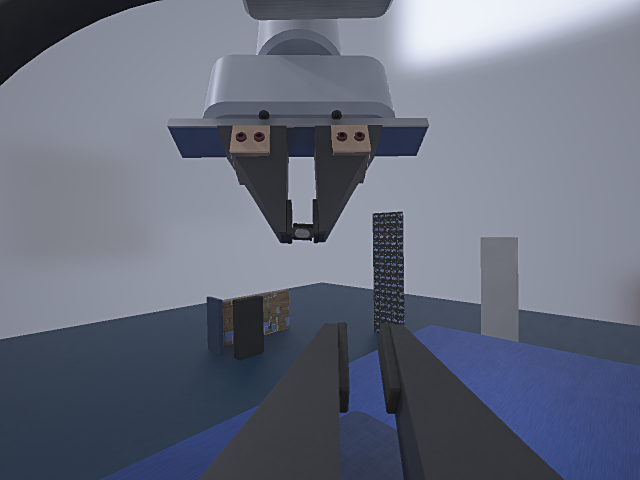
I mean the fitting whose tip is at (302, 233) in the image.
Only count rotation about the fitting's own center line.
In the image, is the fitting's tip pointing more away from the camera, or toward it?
toward
